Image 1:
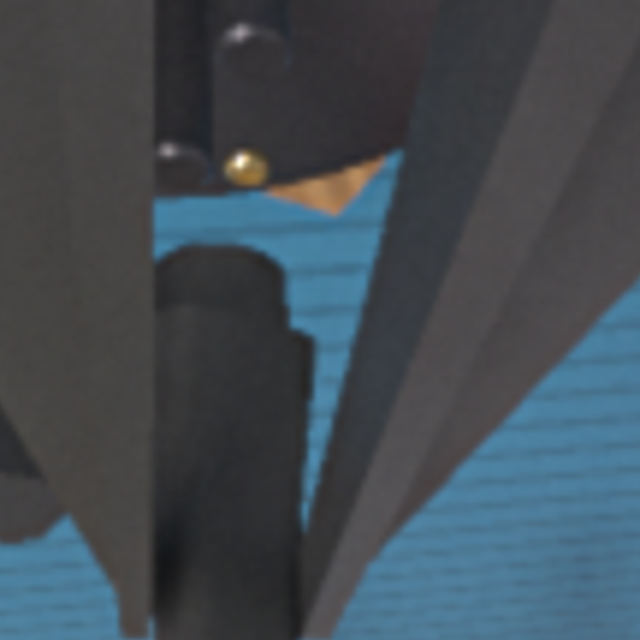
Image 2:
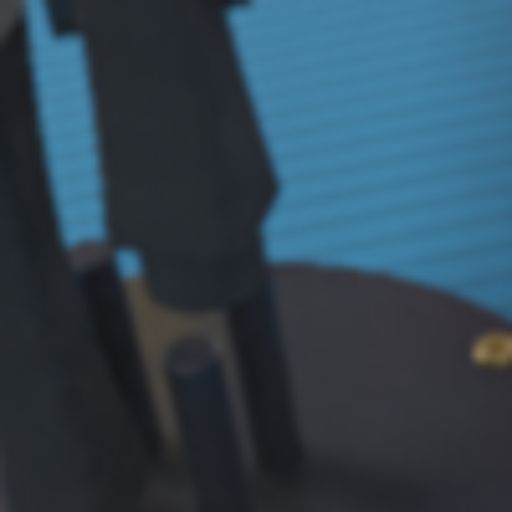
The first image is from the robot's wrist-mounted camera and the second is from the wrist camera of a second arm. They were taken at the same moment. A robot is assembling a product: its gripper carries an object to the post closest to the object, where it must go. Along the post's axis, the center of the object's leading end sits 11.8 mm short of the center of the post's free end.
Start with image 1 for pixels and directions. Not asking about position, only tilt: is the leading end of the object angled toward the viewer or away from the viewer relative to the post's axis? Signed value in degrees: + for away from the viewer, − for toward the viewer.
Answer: -1.4

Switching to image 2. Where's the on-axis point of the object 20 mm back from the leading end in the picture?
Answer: [176, 132]

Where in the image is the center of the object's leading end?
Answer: [207, 276]

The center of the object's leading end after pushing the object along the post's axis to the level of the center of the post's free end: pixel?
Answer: [224, 354]

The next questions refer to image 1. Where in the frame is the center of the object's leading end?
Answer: [218, 277]

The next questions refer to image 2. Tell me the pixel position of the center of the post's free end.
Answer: [190, 350]

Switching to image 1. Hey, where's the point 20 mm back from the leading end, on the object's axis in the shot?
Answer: [222, 442]

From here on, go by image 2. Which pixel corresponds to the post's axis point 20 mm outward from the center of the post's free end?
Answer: [158, 215]

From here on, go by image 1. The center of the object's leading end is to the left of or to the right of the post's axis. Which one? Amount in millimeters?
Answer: 4.3 mm right

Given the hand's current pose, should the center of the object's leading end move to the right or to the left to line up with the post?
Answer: left

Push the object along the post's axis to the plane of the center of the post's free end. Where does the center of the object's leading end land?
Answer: [217, 186]

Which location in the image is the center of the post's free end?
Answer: [179, 172]

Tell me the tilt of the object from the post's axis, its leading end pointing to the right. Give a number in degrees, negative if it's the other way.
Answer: -0.4

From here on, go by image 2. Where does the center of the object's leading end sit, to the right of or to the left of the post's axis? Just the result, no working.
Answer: right

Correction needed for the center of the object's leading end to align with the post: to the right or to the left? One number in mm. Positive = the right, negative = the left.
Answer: -4.1
